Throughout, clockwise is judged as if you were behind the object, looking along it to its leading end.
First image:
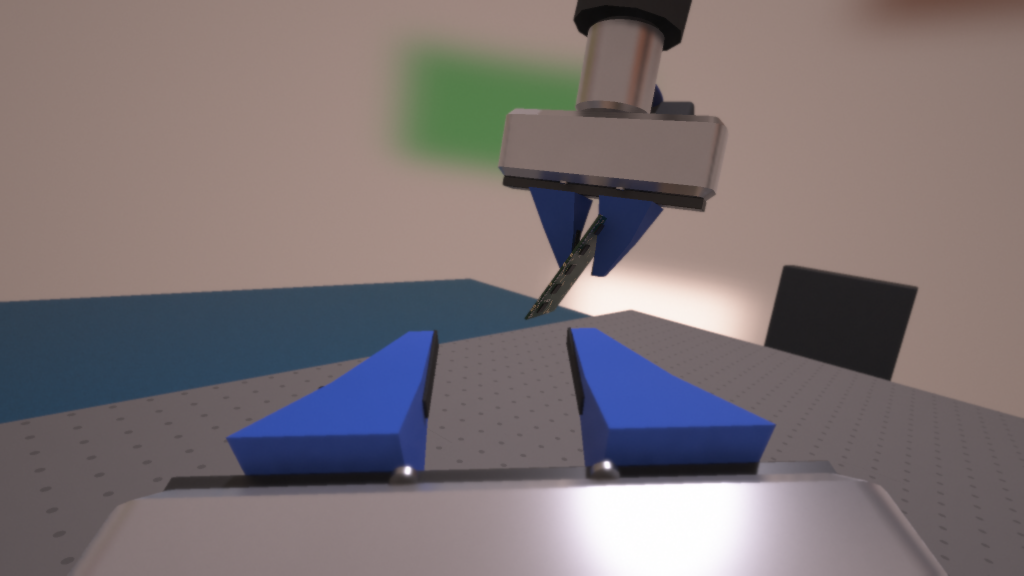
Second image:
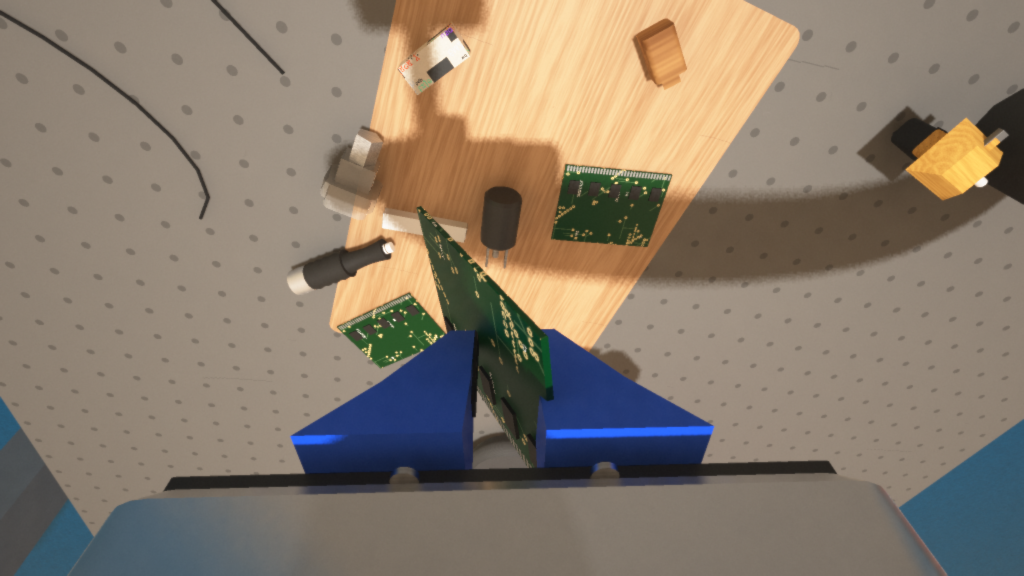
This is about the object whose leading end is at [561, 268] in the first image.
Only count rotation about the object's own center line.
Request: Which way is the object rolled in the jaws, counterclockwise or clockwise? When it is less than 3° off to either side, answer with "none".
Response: counterclockwise
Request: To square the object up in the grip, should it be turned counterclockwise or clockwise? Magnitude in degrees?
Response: clockwise, 26°
